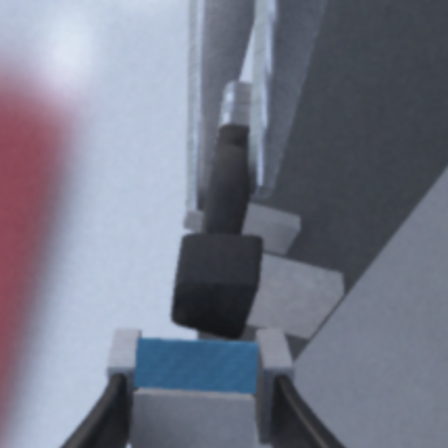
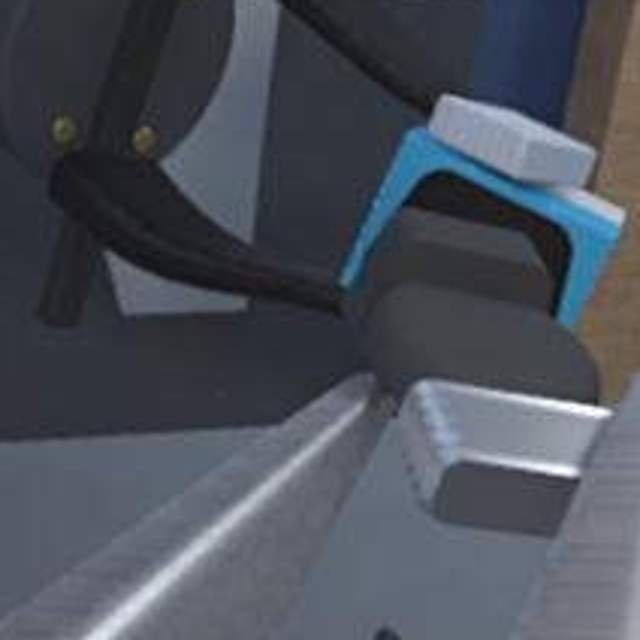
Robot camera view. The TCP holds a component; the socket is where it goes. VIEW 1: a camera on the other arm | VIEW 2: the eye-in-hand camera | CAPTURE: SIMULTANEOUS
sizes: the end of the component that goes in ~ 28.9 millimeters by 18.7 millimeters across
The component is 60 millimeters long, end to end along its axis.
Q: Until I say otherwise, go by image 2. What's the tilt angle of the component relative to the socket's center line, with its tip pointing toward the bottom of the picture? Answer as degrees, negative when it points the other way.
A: -14
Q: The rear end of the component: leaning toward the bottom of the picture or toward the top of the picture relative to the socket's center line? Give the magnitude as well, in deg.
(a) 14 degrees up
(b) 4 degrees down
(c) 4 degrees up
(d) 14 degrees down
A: d
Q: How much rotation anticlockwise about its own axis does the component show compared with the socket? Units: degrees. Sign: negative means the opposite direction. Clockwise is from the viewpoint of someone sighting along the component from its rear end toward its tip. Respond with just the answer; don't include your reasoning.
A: 7
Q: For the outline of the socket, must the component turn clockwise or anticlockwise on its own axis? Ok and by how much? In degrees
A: 7 degrees clockwise
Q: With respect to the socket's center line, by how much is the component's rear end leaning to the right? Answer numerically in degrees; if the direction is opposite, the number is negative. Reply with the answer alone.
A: 21
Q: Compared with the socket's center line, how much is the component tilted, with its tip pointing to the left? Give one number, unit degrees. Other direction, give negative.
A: 21
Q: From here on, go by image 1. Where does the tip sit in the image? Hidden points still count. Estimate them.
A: (210, 310)
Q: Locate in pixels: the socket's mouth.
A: (201, 341)
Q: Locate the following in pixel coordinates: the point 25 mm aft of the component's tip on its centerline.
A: (222, 223)
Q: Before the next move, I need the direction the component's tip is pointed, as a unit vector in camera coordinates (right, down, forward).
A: [-0.13, 0.88, -0.45]
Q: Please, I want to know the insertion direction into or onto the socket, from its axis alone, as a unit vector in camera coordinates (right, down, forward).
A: [-0.05, 1.00, -0.04]
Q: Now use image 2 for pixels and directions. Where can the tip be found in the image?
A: (444, 274)
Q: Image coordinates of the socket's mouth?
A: (474, 261)
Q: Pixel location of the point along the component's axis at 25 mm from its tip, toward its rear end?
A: (480, 355)
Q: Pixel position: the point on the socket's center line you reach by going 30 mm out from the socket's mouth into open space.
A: (437, 307)
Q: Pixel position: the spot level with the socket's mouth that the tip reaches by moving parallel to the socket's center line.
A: (453, 264)
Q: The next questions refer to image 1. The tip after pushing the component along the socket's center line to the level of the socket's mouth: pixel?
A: (209, 341)
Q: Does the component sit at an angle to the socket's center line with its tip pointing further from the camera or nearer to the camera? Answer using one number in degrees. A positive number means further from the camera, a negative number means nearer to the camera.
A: -25
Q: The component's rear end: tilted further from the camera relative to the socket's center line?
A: Yes
